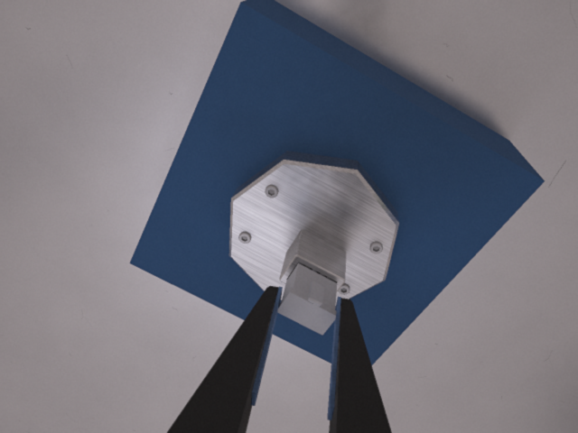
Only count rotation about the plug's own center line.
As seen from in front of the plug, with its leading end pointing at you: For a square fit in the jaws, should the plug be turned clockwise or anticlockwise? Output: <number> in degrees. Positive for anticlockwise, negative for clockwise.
-22
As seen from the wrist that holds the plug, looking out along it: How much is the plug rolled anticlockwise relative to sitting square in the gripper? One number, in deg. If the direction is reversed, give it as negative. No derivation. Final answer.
-22
